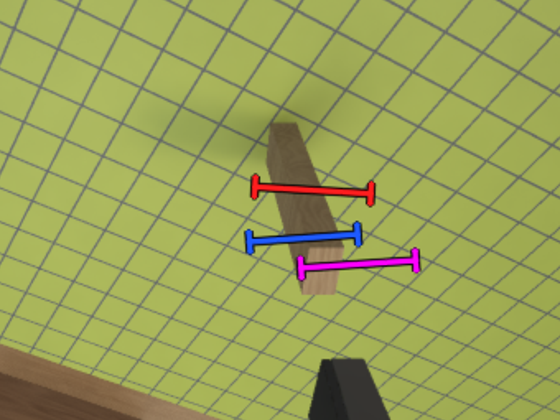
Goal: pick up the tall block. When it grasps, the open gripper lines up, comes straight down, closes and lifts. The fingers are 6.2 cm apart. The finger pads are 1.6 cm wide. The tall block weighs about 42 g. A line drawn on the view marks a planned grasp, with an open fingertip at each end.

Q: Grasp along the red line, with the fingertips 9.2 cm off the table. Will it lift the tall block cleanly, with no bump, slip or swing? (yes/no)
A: no
